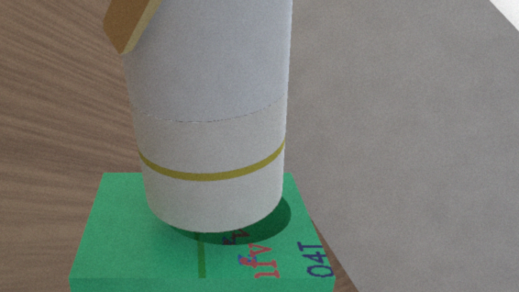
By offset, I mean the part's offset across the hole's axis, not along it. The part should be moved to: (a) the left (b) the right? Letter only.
b

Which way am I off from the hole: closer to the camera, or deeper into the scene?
Closer to the camera.

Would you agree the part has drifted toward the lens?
Yes

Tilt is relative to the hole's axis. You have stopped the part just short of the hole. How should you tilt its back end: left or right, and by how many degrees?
Right, 4°

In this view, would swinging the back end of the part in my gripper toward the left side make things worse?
Yes

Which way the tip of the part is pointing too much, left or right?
It points too much to the right.

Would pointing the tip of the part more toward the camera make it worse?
No
